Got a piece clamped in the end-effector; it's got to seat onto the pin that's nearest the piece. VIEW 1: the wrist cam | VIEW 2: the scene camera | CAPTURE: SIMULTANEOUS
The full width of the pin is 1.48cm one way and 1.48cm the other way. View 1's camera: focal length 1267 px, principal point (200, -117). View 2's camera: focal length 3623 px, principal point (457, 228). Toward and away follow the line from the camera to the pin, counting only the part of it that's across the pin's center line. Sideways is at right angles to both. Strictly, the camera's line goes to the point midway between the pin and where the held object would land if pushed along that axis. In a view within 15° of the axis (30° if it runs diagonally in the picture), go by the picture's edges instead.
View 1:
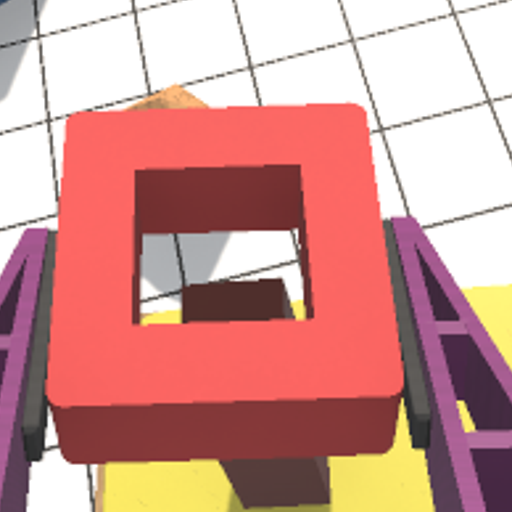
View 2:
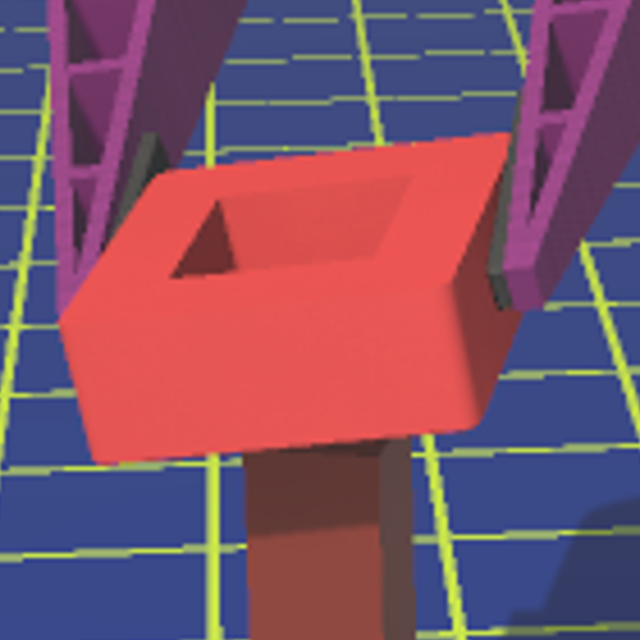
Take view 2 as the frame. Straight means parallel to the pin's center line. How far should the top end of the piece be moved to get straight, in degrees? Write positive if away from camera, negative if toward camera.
+3°
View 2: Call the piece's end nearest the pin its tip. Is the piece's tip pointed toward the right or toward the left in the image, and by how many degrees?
Toward the right, 10°
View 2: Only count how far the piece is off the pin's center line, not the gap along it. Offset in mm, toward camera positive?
1 mm
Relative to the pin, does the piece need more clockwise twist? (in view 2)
Yes.
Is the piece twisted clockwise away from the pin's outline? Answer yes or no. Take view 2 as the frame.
No
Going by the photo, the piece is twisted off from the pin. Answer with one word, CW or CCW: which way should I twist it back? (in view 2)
CW
